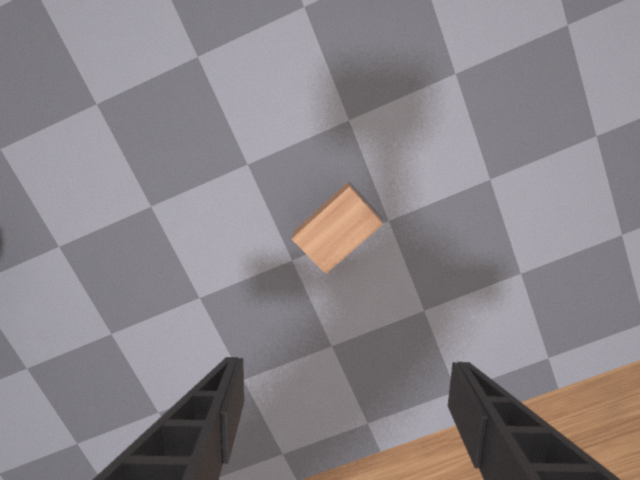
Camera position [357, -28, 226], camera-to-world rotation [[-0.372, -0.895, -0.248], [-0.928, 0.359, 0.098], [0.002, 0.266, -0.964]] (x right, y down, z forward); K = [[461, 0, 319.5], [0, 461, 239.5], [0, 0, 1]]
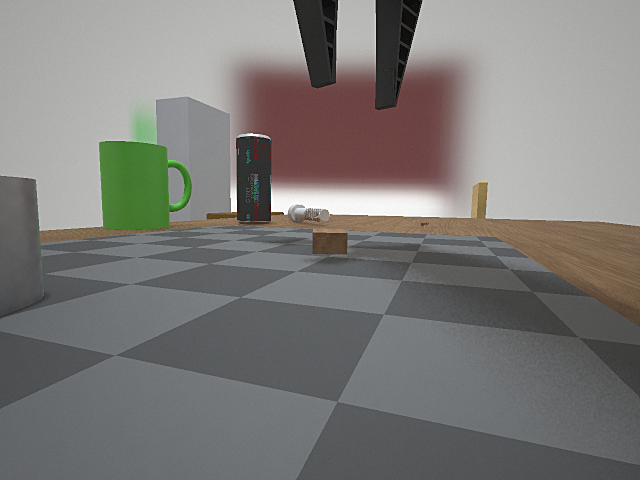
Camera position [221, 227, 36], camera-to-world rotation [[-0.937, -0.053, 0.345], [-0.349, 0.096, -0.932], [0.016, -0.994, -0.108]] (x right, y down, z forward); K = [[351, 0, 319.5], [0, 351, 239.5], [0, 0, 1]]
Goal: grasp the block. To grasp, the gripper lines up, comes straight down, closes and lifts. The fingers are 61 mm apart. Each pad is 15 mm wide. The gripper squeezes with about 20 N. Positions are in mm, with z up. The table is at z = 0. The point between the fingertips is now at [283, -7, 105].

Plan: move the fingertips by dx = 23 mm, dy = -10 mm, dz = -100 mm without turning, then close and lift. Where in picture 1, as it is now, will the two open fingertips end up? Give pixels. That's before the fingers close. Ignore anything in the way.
[276, 221] and [400, 224]

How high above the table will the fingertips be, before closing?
5 mm

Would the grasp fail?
No
